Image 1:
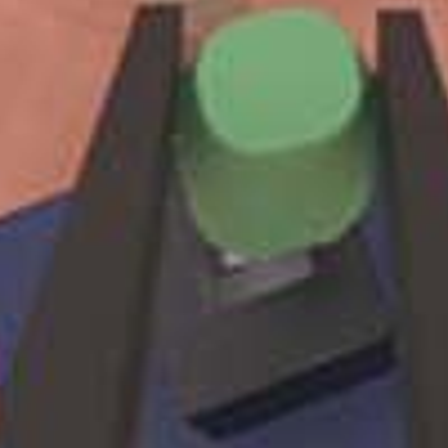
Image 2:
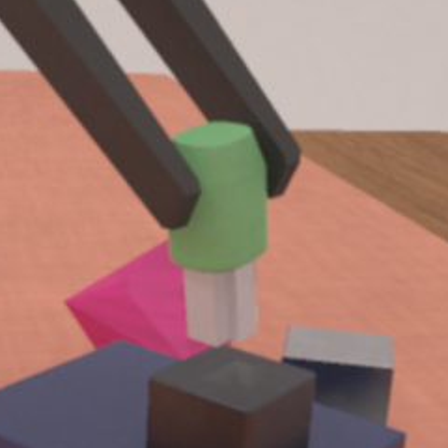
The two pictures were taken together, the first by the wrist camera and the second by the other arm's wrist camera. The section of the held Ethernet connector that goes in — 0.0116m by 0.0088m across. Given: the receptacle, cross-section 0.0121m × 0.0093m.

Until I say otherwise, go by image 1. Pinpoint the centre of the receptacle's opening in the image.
(250, 259)
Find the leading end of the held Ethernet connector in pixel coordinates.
(275, 218)
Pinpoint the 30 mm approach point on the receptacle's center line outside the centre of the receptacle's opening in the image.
(191, 174)
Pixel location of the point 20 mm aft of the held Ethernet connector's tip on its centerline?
(276, 149)
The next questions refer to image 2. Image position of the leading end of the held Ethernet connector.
(223, 330)
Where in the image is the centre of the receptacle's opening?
(233, 374)
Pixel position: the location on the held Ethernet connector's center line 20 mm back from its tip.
(217, 226)
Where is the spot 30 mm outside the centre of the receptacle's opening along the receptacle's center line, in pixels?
(245, 216)
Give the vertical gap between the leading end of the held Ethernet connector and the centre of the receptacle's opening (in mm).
10
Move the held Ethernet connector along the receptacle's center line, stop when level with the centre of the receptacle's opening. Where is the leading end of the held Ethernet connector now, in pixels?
(219, 381)
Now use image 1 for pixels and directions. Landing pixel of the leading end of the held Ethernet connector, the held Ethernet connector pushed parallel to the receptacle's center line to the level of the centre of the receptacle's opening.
(290, 244)
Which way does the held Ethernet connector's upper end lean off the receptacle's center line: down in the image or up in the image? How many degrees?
2° up
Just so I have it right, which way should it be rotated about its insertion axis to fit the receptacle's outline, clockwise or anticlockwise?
Anticlockwise
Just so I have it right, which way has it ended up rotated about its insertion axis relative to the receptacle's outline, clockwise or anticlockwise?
Clockwise
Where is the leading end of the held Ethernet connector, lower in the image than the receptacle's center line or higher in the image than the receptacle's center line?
Higher
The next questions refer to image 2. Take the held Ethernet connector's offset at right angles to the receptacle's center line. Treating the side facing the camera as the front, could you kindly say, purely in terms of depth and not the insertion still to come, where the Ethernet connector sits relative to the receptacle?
In front of it
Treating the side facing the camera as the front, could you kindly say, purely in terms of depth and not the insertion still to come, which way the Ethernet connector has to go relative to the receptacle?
Toward the back
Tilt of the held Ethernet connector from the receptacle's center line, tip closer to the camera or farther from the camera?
Farther
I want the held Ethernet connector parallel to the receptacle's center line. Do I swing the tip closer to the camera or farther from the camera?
Closer
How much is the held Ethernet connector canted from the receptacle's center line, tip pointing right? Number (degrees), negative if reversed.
6
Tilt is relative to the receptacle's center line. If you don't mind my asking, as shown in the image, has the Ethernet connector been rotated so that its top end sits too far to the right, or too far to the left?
Its top end sits 6° too far to the left.
